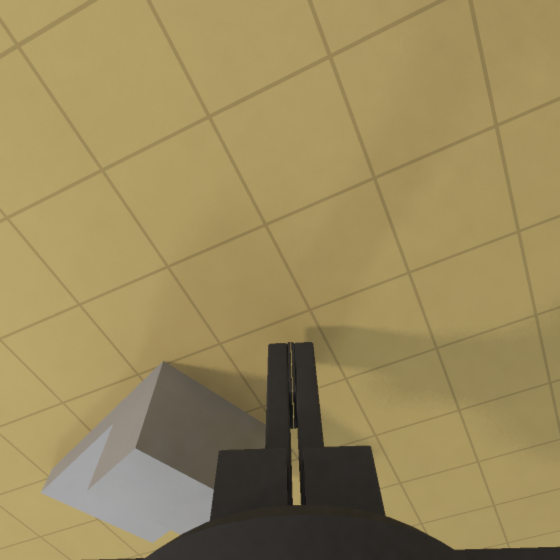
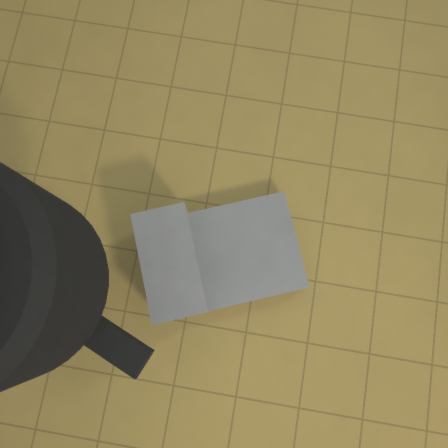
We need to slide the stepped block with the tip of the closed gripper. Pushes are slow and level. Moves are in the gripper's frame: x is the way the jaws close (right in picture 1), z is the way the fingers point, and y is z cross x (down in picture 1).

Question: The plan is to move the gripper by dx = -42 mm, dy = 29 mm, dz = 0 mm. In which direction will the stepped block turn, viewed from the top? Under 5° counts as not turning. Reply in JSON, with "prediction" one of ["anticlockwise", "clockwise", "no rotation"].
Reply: {"prediction": "anticlockwise"}

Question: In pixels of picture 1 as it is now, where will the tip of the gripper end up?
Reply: (185, 419)

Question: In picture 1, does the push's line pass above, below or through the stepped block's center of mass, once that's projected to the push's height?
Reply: Above it

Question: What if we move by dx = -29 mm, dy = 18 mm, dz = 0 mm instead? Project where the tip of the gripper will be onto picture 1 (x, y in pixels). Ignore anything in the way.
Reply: (216, 399)

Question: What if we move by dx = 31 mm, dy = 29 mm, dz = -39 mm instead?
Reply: (395, 509)
